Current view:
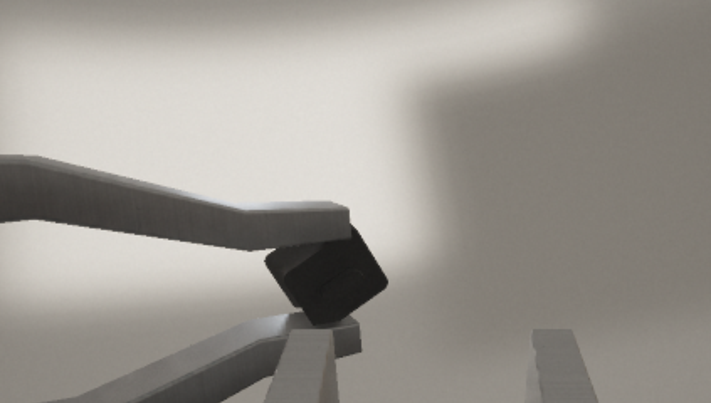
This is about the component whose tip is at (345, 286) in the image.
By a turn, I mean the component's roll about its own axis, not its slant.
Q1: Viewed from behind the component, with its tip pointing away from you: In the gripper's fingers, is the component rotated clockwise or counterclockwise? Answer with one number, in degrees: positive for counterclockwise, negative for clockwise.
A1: -27

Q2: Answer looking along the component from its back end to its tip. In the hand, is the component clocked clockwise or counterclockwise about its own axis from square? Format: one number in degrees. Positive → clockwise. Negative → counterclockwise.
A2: +27
